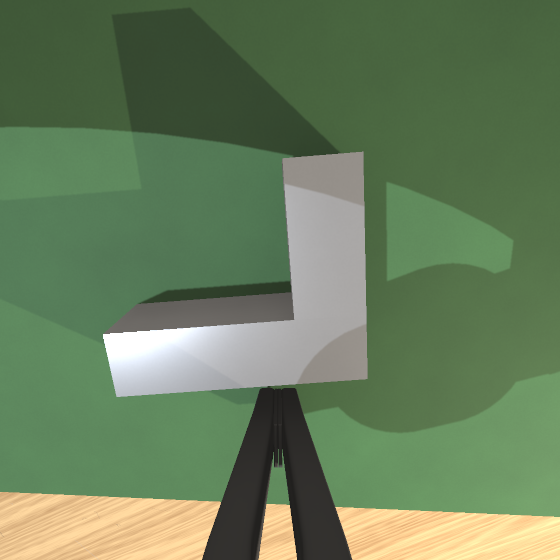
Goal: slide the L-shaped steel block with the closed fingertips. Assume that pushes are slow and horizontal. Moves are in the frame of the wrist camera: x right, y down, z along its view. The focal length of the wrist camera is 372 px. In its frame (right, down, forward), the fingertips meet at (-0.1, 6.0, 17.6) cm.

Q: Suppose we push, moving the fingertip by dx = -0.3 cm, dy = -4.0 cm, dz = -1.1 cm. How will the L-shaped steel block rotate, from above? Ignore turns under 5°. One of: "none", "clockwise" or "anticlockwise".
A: none
